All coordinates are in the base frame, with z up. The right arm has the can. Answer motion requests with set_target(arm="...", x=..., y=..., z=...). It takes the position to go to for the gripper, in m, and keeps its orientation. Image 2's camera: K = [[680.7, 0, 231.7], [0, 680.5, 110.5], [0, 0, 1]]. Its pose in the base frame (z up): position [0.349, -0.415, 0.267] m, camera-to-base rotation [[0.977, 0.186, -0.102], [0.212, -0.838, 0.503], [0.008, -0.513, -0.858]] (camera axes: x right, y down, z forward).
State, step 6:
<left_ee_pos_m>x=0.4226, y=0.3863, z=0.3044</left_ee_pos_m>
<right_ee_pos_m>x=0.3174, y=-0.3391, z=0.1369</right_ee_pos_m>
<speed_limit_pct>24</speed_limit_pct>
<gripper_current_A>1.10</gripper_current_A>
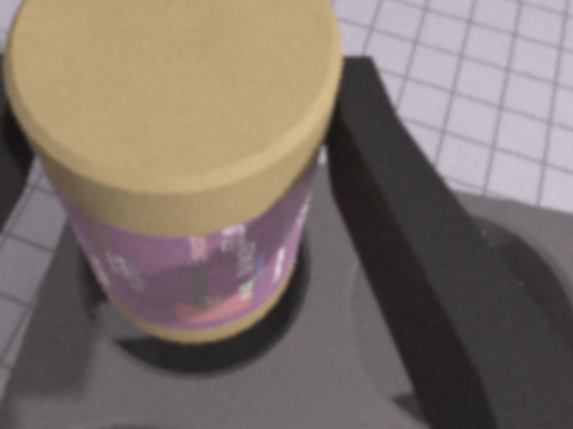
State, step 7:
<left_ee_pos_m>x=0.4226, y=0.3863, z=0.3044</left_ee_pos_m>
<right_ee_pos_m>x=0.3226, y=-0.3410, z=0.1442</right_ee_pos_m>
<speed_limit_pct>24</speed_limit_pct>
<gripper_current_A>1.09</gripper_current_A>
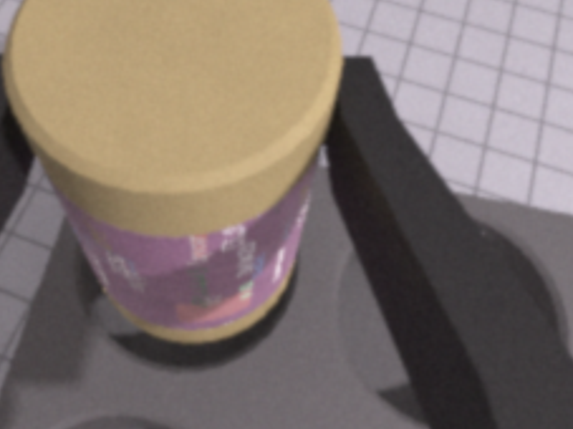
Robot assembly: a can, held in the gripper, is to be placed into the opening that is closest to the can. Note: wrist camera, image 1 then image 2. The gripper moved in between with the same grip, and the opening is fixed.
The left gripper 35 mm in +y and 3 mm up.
set_target(arm="left", x=0.4226, y=0.4213, z=0.3074)
